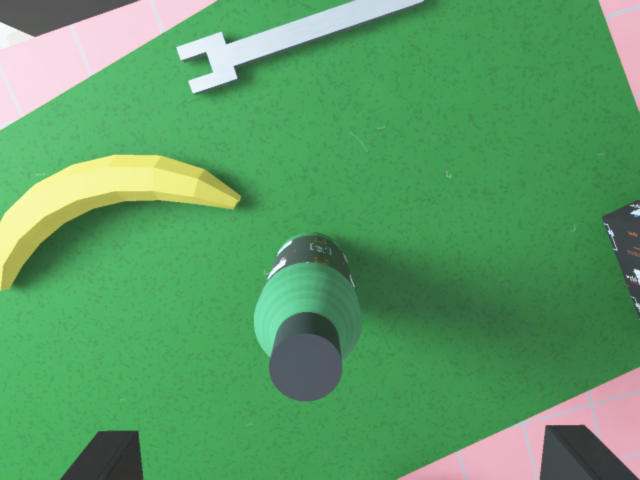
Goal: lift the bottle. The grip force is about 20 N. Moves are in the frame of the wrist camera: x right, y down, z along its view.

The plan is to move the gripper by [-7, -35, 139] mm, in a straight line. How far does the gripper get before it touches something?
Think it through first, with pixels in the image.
Path of the gripper's tip: [342, 473] to [317, 271]
Height above the table: 210 mm to 67 mm
Nothing is in the way.
Answer: All the way
